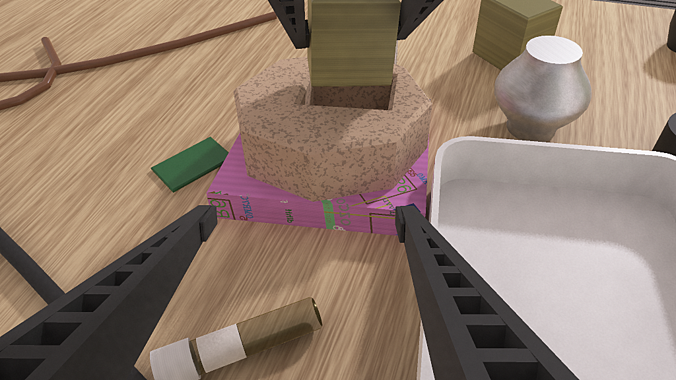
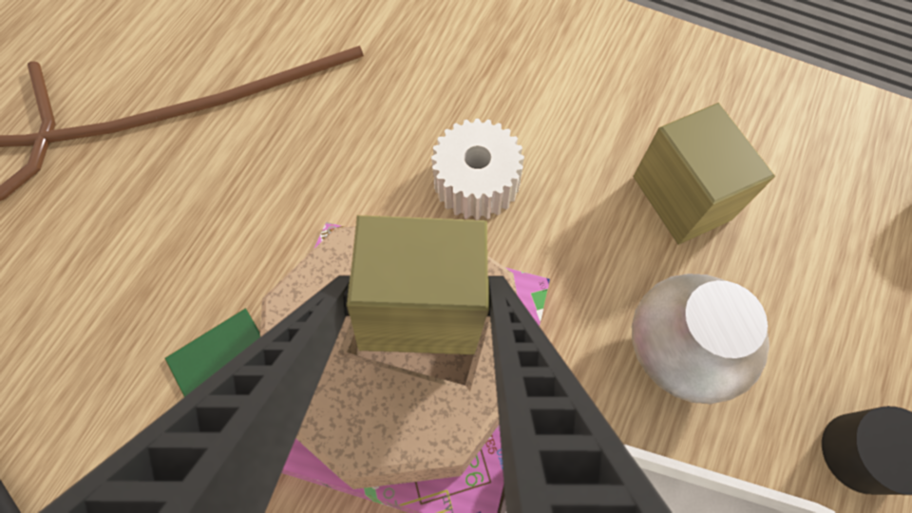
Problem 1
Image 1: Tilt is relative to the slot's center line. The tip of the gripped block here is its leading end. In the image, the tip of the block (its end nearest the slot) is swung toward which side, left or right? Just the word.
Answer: left

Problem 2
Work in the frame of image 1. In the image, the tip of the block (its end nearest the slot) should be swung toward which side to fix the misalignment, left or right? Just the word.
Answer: right

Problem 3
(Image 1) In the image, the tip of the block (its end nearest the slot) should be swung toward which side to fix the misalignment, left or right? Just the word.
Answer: right

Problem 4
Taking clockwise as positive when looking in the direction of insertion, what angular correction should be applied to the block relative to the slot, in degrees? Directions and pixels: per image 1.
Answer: 15°
